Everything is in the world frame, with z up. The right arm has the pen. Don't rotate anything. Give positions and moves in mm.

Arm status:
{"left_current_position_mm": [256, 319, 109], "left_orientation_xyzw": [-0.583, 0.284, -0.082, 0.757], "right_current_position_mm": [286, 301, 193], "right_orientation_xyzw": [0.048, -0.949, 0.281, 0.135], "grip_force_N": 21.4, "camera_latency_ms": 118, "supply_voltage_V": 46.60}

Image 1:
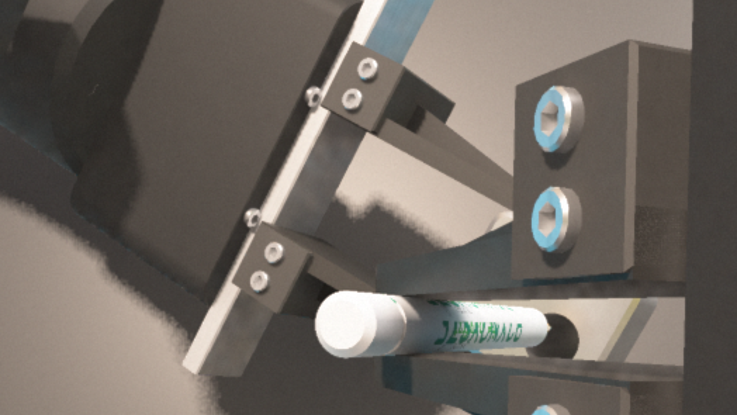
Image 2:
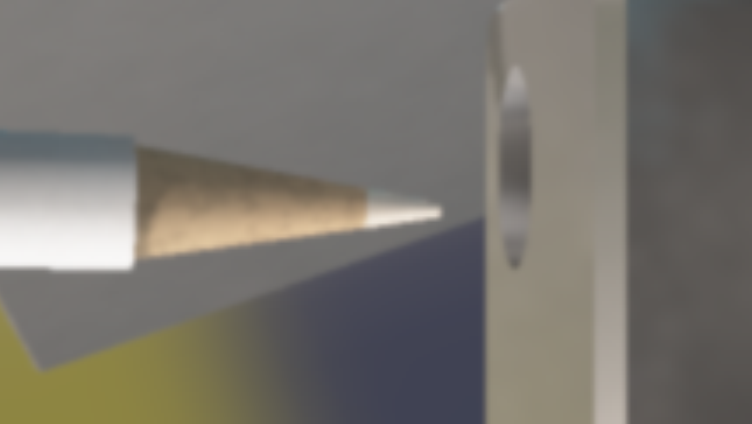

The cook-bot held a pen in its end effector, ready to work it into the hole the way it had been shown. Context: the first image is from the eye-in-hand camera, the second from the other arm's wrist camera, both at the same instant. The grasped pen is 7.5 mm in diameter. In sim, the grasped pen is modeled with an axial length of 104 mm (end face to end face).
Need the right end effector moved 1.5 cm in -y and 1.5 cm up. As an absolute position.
[286, 286, 208]
